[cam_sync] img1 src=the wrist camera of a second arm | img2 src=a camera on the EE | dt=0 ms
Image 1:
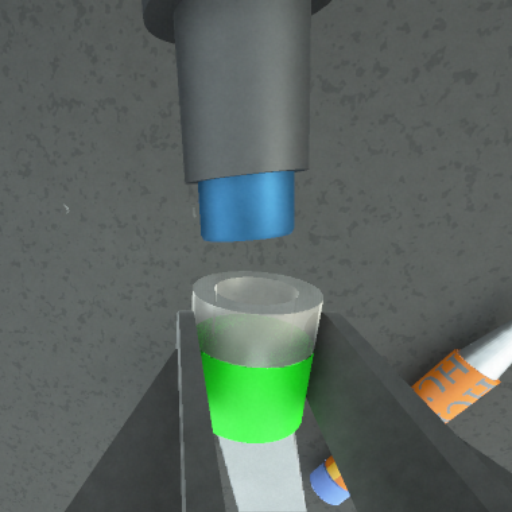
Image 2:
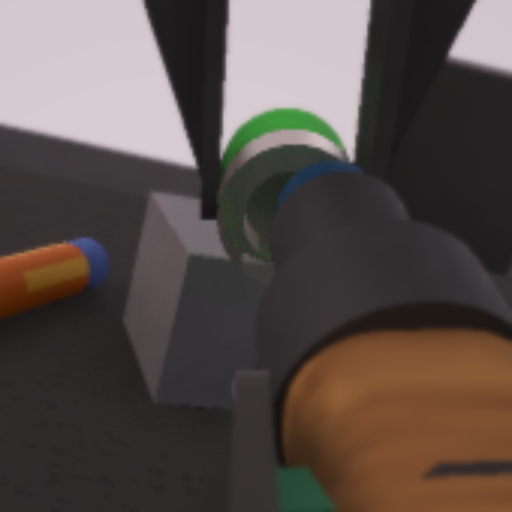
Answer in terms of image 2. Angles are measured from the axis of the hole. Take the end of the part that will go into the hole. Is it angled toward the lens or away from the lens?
Toward the lens
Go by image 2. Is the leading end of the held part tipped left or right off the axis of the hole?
Left
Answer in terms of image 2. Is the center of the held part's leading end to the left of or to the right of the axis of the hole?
Right
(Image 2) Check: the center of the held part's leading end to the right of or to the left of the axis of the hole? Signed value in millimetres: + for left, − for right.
-6
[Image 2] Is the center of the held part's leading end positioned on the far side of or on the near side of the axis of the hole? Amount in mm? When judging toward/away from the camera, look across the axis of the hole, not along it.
5 mm to the near side
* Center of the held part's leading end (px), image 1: (246,236)
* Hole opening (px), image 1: (255,289)
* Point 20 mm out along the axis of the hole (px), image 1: (265,194)
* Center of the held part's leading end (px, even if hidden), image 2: (326,206)
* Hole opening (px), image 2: (291,219)
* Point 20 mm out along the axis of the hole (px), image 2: (298,257)
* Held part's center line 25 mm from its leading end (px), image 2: (354,281)
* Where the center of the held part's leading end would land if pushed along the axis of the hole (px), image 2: (319,184)
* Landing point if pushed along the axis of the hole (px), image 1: (240,300)
